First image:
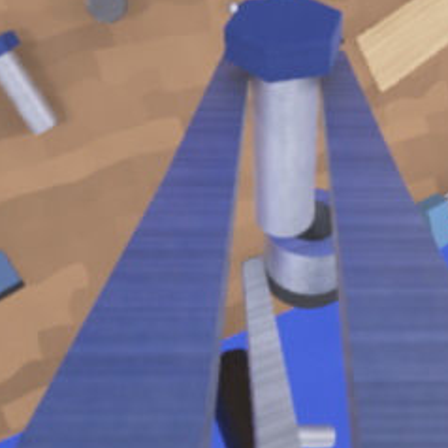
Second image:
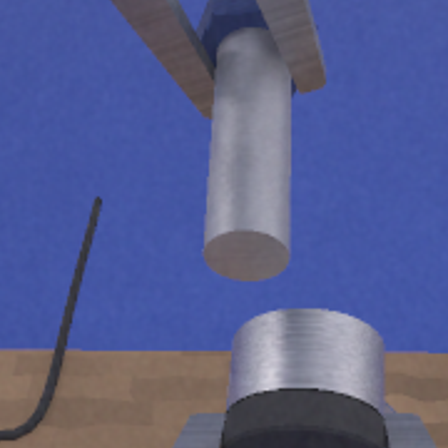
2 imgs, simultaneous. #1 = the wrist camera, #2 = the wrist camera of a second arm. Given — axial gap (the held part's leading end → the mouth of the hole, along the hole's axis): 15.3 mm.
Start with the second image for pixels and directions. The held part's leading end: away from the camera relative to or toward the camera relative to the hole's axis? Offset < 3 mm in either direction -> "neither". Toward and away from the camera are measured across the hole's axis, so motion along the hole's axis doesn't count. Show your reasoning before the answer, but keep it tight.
The second image: tip at [246, 257], hole at [308, 349]
The first image: tip at [284, 213], hole at [310, 219]
Let g be the gap along the axis, d the offset away from the second image's camera, and s the offset to the right in the second image
s ≈ -13.7 mm
In the second image it looks 17.8 mm out along the axis: 0.87 g - 0.5 d - 0.03 s = 17.8
In the first image it looks 1.0 mm out along the axis: 0.71 g + 0.61 d + 0.35 s = 1.0
Solving: g = 15.2 mm, d = -8.2 mm
Answer: toward
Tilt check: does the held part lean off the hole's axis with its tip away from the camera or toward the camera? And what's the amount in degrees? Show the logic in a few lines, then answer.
Tip at [246, 257]
50 mm back along its center line: [253, 74]
If it were straight, that would be at [263, 77]
The difference has a component of 2.7 px toward the camera
At about 3.59 px/mm, that's 2.7 / 3.59 = 0.8 mm
Its back end leans asin(0.8 / 50) = 1° that way, so its tip points away from the camera
Answer: away, 1°
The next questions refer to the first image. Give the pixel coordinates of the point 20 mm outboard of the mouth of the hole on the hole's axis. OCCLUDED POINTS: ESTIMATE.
[314, 171]
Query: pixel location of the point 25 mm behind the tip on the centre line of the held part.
[284, 147]
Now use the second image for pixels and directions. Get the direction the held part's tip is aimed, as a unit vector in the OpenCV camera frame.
[0.00, 0.91, -0.42]
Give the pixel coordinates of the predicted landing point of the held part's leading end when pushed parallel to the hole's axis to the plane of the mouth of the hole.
[240, 322]
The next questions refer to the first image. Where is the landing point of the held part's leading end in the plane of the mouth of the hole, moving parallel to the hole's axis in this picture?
[282, 251]
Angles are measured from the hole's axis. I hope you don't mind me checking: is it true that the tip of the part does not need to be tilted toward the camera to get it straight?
No
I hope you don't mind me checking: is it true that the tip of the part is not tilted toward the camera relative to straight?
Yes
